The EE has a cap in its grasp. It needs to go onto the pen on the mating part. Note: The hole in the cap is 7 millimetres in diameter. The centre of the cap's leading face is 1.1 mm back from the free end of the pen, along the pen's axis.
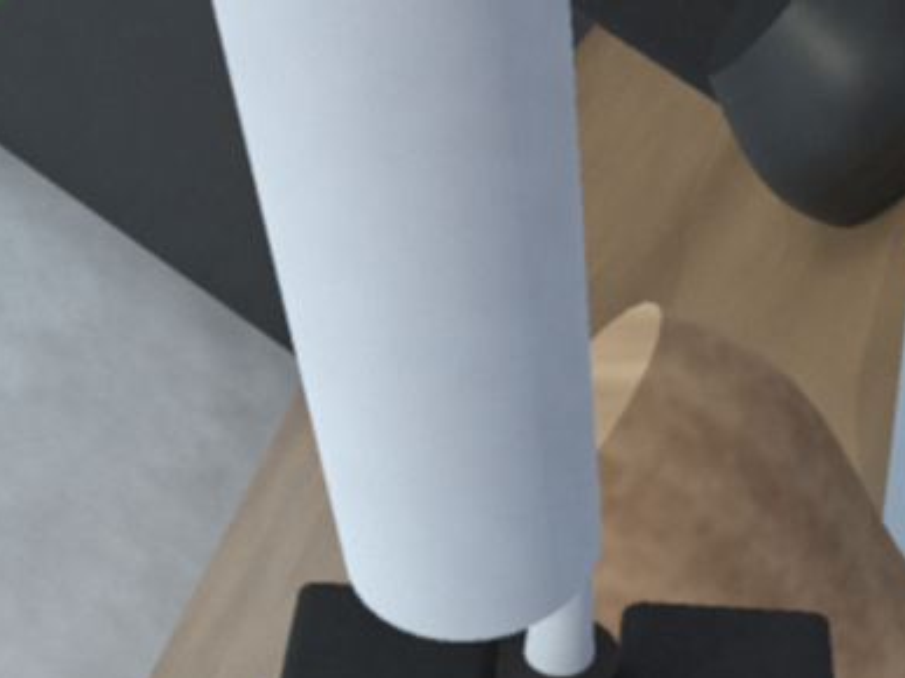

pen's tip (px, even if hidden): (568, 505)
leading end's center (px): (473, 545)
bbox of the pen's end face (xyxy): [546, 492, 590, 518]
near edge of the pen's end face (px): (568, 518)
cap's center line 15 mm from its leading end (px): (430, 249)
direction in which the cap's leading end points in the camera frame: [0.09, 0.60, 0.79]
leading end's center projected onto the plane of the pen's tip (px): (473, 565)

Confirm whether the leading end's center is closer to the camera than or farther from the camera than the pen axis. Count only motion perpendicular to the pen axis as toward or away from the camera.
closer

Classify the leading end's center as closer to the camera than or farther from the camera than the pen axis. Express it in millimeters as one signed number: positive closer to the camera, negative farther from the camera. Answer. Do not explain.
+4

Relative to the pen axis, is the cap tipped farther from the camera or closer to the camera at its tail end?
closer
